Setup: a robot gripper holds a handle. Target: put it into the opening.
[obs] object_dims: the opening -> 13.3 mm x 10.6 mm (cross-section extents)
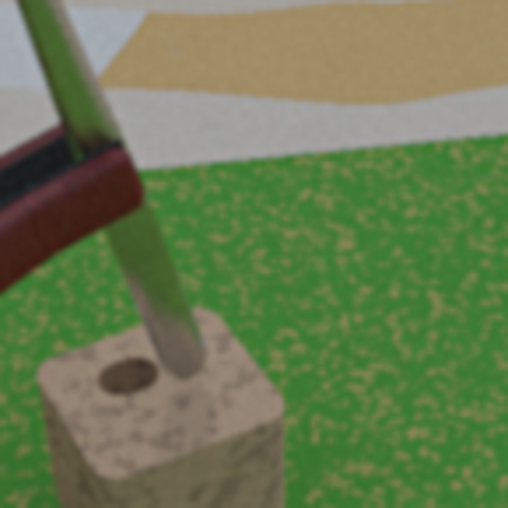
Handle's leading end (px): (189, 370)
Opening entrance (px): (128, 376)
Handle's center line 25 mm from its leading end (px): (155, 286)
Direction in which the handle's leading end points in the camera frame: [0.26, 0.63, 0.73]
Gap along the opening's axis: 4.6 mm
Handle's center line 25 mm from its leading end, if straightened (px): (183, 273)

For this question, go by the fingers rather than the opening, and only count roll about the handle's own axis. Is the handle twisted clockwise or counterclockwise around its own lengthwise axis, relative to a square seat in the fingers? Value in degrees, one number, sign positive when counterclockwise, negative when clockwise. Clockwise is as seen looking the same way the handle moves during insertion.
-17

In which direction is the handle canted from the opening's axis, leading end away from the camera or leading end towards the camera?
Away

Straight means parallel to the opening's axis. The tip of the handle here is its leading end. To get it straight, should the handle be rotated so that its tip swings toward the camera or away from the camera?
Toward the camera

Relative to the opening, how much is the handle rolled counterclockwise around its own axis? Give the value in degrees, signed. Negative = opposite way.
-17

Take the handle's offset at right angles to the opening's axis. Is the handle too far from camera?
No

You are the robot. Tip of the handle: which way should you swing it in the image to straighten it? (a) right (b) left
b
